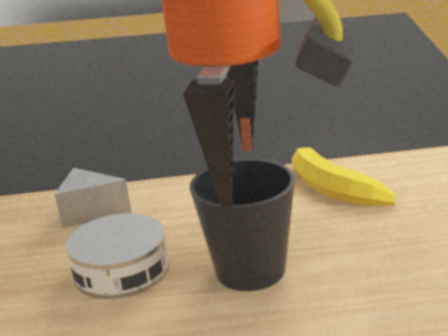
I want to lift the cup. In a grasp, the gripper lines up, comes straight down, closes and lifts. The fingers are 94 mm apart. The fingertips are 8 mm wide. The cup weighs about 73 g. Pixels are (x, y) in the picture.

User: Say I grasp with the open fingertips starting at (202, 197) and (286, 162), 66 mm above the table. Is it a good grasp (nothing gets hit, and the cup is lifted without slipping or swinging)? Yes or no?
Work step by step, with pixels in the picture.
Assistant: Way in: a finger hits the cup at (197, 174).
Answer: No
